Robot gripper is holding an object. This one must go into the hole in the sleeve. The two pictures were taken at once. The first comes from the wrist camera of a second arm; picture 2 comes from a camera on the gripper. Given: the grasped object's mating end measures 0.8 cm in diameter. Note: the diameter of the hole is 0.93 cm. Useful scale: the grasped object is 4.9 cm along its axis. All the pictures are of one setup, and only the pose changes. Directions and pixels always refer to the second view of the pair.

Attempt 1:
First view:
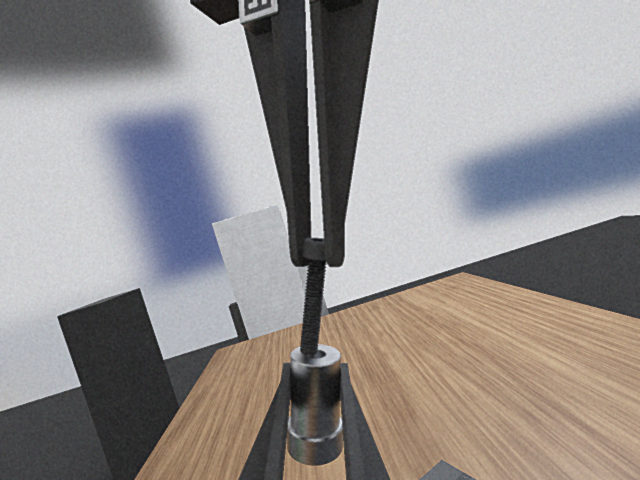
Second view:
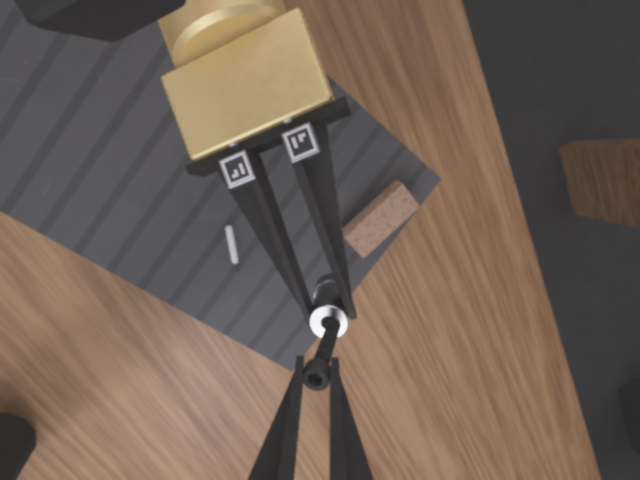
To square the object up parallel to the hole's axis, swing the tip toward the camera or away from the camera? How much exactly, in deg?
2° toward
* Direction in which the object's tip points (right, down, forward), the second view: [0.21, -0.26, 0.94]

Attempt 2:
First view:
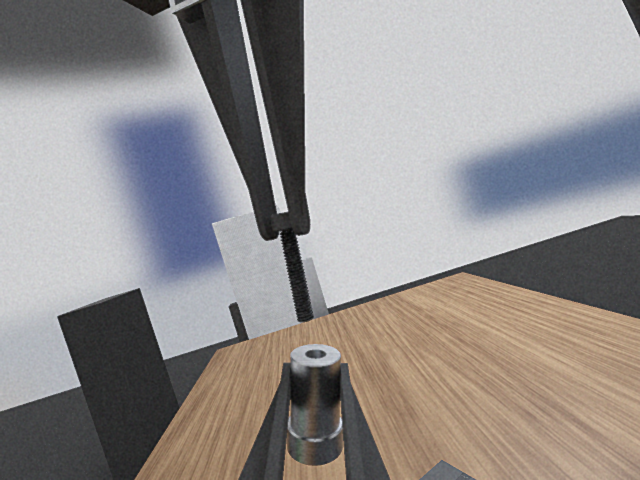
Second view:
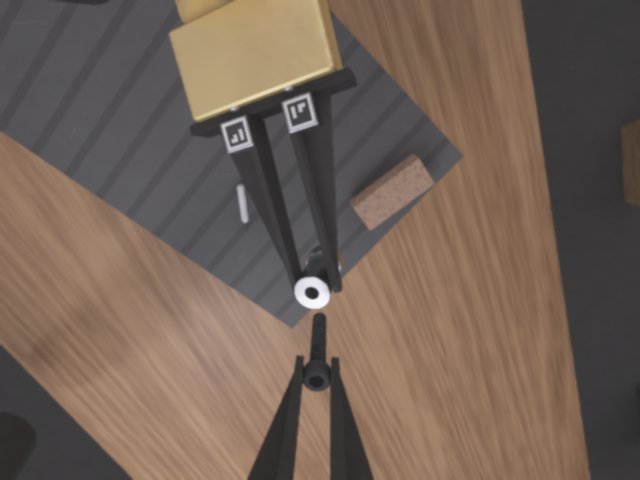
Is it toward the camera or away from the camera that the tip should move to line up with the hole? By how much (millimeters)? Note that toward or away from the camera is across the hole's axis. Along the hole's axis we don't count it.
5.1 mm toward
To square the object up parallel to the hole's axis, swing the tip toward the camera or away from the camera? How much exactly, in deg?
8° toward
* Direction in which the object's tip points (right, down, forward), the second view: [0.03, -0.35, 0.94]

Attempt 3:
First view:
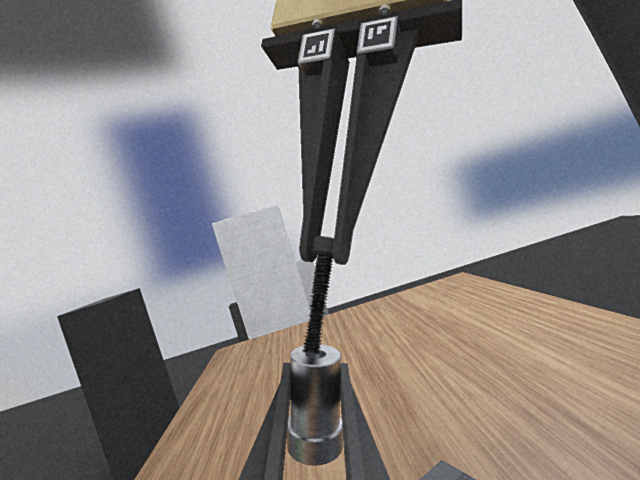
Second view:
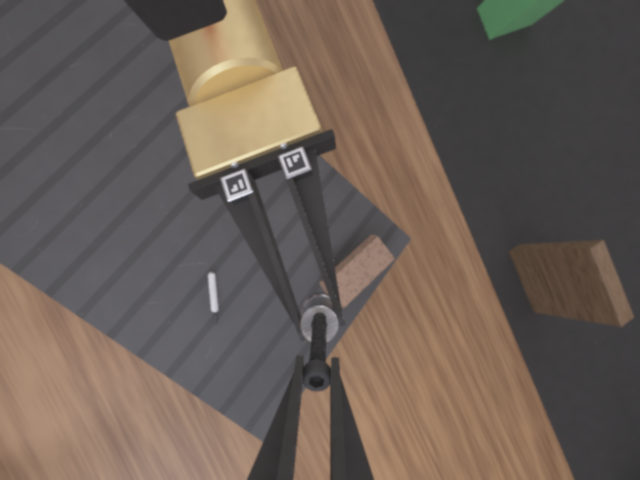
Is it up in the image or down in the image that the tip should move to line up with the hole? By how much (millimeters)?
4.4 mm down
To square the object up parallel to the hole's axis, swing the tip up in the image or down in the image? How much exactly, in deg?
20° down
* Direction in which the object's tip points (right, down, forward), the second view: [0.03, -0.35, 0.94]
